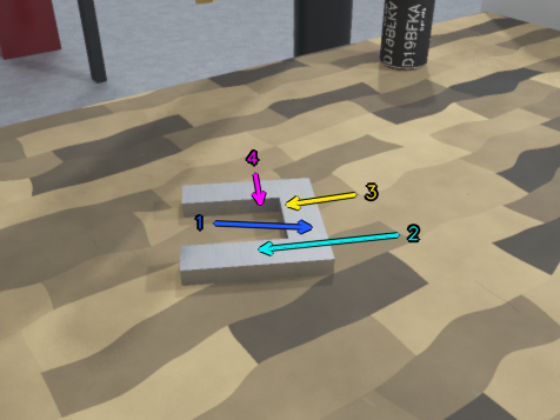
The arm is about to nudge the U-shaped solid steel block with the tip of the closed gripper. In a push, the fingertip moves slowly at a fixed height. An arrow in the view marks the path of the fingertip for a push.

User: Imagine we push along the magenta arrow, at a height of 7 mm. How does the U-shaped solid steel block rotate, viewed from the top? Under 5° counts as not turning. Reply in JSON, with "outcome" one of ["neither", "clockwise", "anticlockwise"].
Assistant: {"outcome": "neither"}
